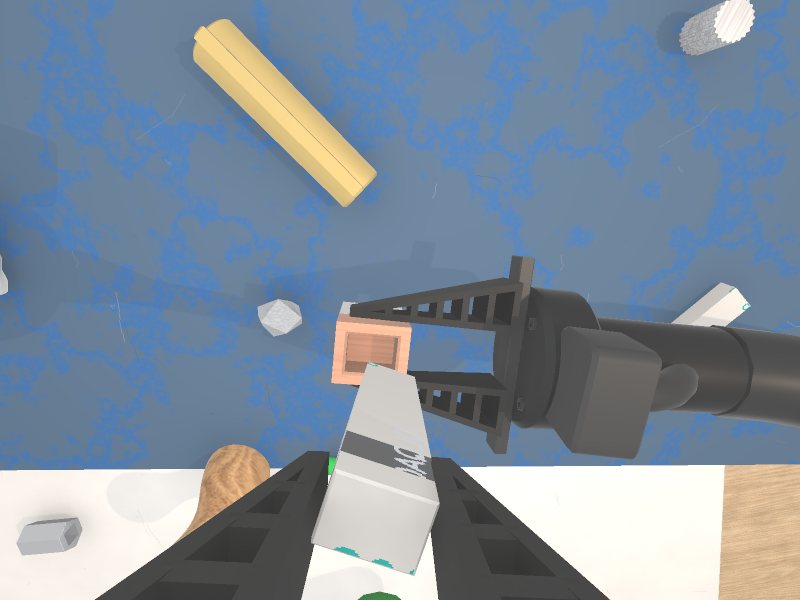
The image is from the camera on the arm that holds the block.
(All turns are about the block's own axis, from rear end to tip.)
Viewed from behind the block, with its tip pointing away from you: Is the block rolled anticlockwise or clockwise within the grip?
Clockwise
